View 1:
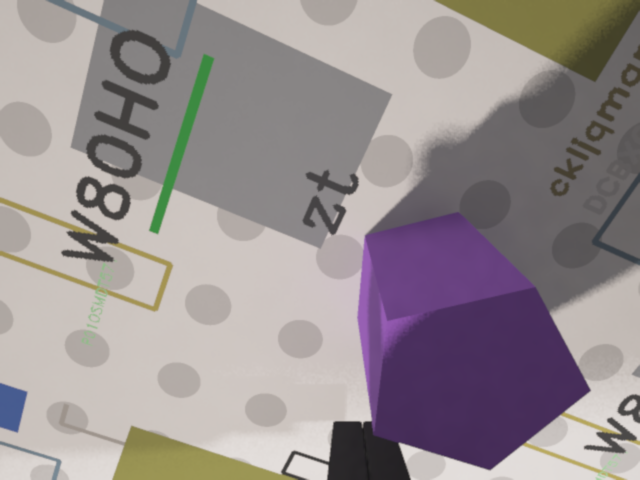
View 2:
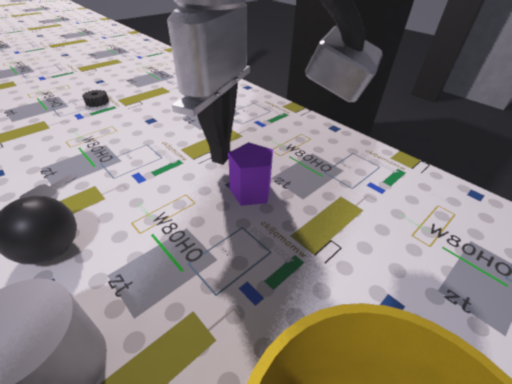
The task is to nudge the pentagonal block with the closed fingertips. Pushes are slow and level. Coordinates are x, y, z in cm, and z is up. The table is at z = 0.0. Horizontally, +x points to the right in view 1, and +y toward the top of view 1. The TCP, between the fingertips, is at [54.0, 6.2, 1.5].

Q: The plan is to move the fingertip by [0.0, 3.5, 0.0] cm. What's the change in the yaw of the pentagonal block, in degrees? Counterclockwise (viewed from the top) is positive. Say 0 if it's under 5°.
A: -18

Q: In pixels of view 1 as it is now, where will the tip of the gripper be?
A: [367, 327]

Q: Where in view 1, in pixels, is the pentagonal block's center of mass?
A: [443, 322]
